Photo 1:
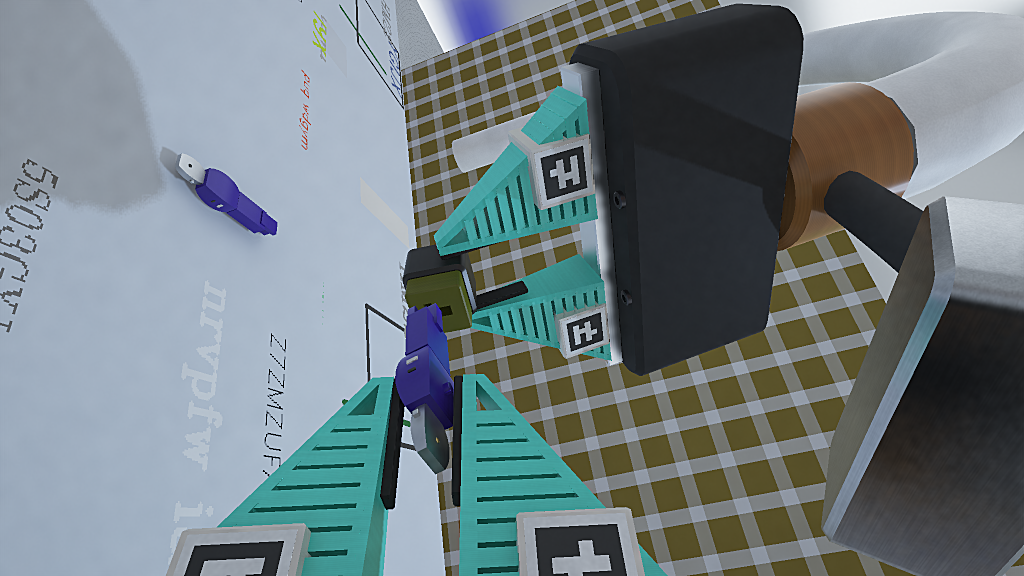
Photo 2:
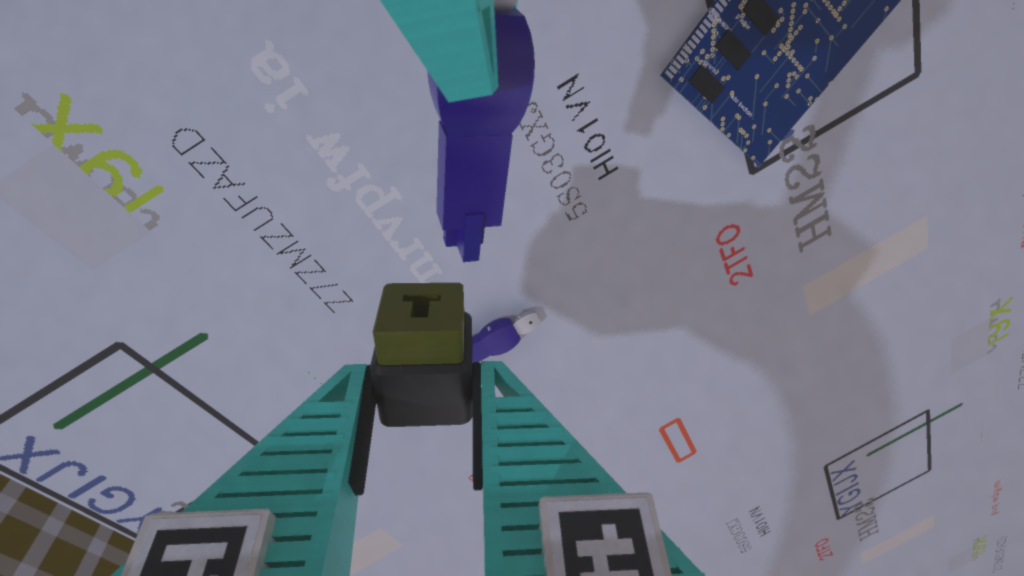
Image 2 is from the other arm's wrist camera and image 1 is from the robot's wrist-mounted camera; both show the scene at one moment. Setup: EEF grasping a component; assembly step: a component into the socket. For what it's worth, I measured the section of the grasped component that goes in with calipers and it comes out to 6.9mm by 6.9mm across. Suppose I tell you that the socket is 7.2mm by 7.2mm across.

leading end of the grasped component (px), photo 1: [426, 312]
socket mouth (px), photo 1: [439, 312]
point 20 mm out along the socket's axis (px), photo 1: [435, 360]
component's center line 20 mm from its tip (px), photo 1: [428, 359]
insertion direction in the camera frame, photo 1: [-0.08, -0.55, 0.83]
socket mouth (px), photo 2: [420, 305]
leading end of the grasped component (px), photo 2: [466, 250]
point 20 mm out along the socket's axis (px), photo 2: [411, 208]
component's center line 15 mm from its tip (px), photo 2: [472, 173]
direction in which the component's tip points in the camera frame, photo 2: [-0.12, 0.75, 0.65]
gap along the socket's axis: 11.7 mm
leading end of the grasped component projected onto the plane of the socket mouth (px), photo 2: [467, 303]
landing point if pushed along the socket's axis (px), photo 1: [429, 287]
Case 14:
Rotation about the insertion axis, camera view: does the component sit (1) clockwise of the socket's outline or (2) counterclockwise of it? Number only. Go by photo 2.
2
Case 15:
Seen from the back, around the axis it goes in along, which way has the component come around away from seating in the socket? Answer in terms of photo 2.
Counterclockwise
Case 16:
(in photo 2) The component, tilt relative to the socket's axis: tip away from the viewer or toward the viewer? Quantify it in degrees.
6.5° away
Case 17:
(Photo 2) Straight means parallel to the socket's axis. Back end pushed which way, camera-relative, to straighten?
Away from the camera.
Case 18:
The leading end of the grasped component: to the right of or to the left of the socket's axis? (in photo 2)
right
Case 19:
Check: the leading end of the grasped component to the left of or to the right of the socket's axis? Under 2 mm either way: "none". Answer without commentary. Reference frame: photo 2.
right
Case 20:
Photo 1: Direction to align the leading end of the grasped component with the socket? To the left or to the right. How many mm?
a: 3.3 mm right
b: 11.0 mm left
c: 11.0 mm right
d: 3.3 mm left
a
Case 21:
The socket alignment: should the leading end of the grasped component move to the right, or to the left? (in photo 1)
right
